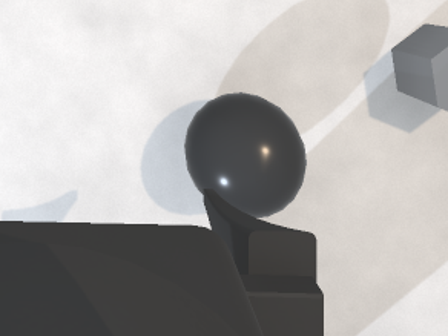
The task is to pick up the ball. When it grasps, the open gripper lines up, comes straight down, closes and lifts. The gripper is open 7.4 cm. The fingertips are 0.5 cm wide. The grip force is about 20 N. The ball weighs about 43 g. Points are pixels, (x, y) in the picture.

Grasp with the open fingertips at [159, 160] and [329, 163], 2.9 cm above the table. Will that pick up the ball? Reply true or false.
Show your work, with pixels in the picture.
Way in: clear.
The fingers overlap it by 2.2 cm from their tips.
Width at the pads: 5.0 cm
Once gripped, the pads press on it about 15° from head-on.
Weight: about 43 g
Center of mass: [243, 152], 0.3 cm horizontally from the middle of where it's gripped
The pads can hold that.
Answer: true
